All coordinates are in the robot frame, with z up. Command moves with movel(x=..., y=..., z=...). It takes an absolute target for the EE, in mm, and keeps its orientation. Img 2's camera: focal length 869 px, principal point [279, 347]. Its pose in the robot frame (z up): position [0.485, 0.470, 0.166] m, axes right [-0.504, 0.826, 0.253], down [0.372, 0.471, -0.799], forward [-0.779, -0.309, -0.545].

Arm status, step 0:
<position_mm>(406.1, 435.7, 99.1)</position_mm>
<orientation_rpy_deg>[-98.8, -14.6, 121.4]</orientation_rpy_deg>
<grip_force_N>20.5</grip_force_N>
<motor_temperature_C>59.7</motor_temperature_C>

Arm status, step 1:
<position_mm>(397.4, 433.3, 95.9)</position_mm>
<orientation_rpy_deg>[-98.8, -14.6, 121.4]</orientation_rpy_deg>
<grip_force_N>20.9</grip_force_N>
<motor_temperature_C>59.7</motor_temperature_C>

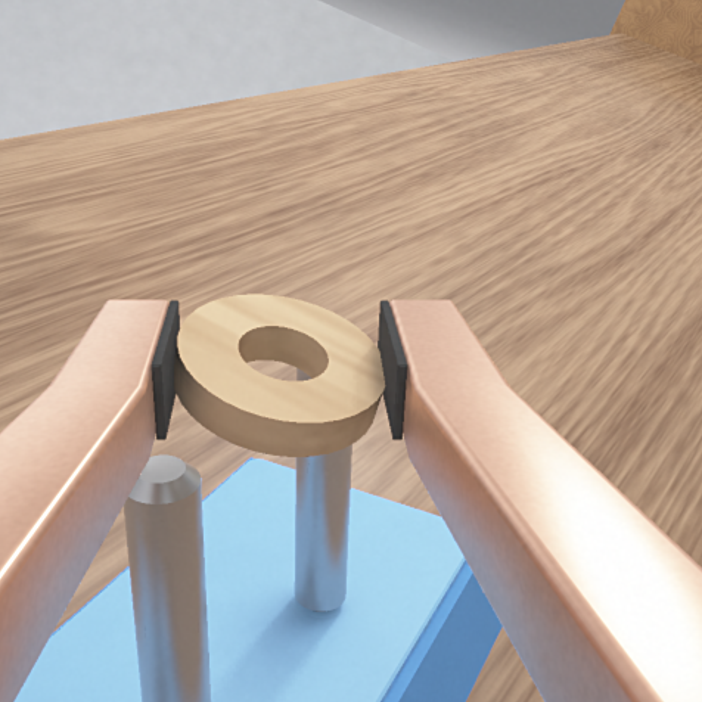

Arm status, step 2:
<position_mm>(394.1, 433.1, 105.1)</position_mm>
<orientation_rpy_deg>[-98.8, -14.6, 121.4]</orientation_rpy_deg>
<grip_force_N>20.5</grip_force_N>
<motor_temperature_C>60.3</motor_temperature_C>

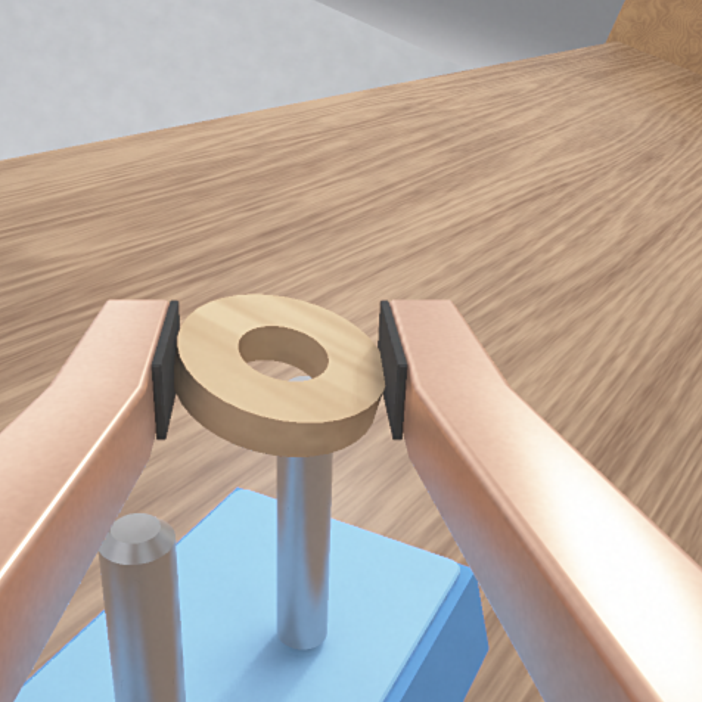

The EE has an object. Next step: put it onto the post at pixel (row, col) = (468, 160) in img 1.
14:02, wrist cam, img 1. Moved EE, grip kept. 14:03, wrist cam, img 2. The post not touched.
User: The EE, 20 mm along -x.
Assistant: movel(x=374.1, y=433.1, z=105.1)
